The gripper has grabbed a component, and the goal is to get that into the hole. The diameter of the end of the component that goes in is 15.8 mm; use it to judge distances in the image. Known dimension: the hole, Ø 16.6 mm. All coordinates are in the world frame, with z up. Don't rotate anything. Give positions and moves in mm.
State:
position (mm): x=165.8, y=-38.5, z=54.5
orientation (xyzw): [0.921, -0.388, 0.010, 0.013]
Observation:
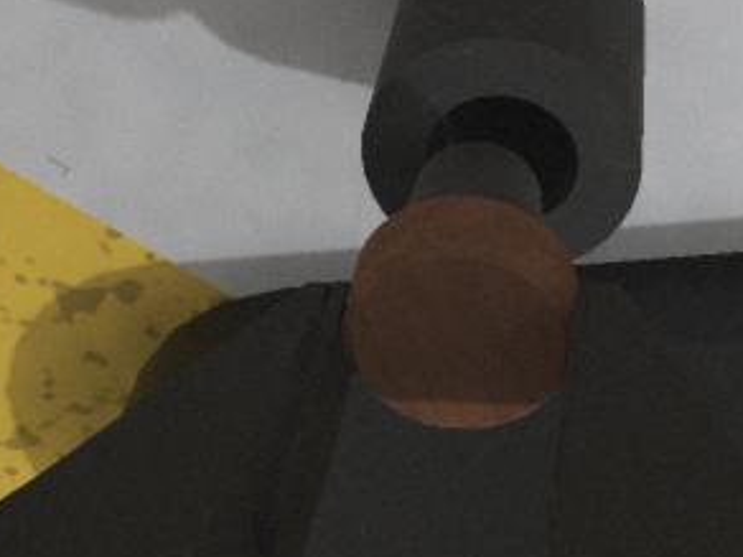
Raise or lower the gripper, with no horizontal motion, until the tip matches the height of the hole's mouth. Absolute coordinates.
x=165.8, y=-38.5, z=52.6
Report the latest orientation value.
[0.921, -0.388, 0.010, 0.013]
